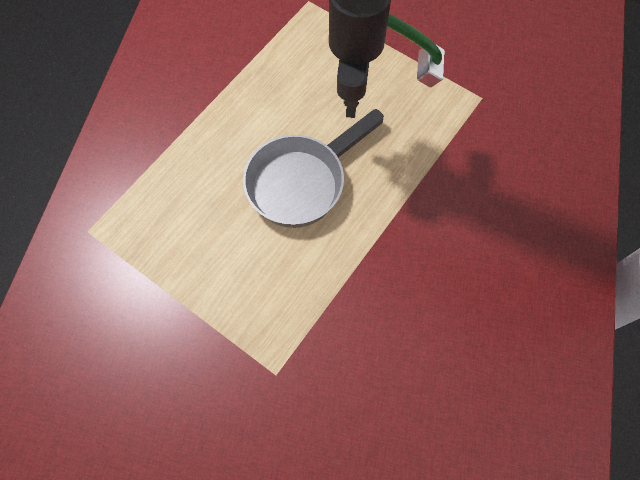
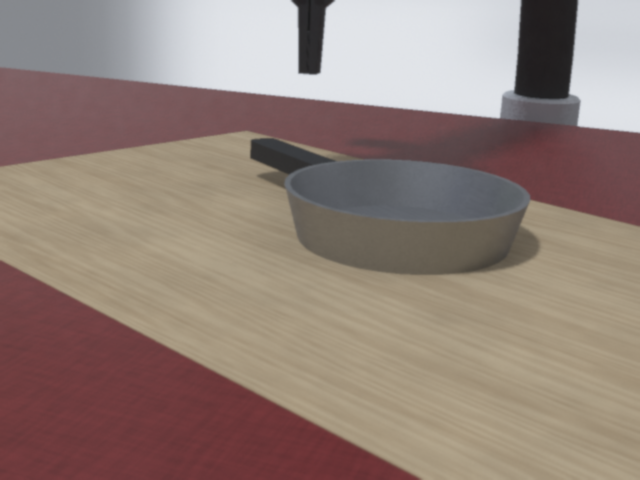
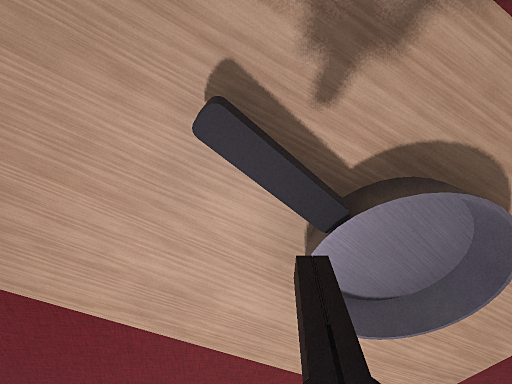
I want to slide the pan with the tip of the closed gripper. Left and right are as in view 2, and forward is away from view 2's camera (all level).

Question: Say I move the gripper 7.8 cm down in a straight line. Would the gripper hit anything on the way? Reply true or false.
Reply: true
